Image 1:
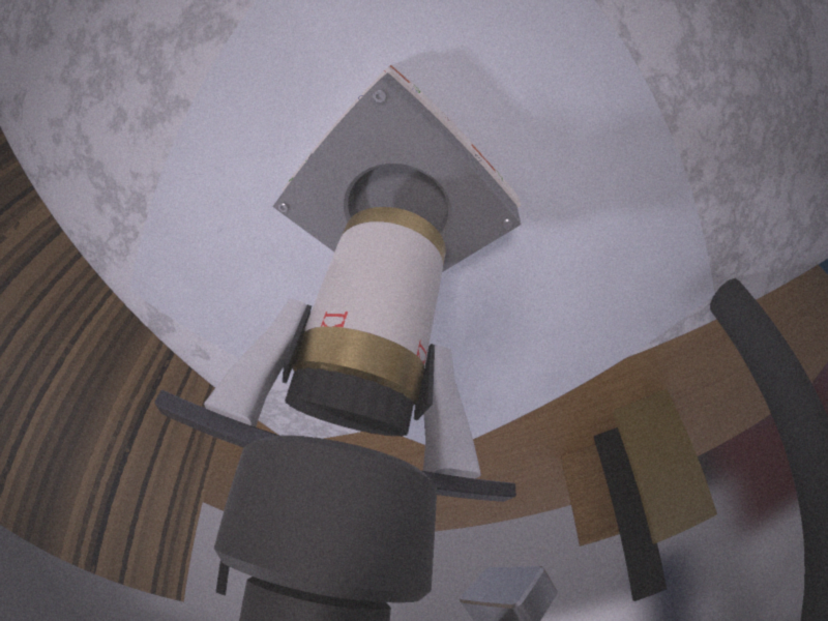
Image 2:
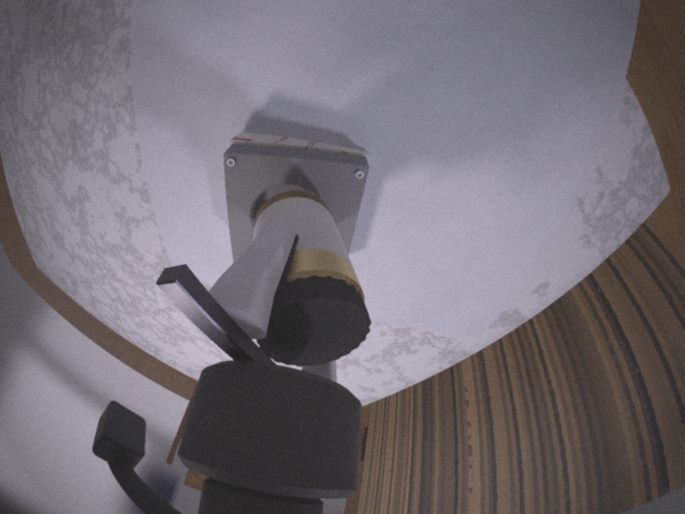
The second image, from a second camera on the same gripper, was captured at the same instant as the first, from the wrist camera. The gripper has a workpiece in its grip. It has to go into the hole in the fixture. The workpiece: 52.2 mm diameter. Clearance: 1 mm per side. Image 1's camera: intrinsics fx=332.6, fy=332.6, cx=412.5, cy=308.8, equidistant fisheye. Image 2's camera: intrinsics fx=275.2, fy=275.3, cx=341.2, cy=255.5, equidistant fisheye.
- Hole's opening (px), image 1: (396, 212)
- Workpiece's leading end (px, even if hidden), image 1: (395, 242)
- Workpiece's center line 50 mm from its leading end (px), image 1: (369, 329)
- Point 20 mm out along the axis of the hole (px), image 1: (390, 235)
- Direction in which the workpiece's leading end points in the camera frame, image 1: [0.19, -0.86, 0.48]
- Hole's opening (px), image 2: (288, 218)
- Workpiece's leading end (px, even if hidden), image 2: (293, 224)
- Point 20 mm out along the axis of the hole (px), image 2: (285, 235)
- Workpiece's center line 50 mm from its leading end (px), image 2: (302, 274)
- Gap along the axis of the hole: 16 mm
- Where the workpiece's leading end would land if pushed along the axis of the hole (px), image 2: (295, 212)
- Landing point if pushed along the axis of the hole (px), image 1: (399, 224)
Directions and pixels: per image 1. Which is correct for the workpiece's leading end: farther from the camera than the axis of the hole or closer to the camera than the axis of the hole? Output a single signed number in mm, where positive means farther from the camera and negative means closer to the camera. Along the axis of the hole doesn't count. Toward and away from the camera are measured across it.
7
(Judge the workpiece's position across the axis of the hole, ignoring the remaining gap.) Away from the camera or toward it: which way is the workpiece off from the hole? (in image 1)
away
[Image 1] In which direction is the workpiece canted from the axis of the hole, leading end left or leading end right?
Right
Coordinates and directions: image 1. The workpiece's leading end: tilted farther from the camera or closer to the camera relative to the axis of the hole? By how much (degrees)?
Closer, 11°
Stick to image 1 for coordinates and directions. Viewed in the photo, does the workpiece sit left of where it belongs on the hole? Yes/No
No
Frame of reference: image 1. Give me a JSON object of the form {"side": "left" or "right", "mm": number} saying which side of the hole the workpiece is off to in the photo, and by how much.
{"side": "right", "mm": 3}
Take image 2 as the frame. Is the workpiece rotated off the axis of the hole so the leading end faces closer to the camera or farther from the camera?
Farther
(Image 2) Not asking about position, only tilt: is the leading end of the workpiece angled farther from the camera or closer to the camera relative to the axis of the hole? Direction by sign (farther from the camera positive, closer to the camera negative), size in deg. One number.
5
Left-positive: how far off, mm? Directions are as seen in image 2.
-4 mm
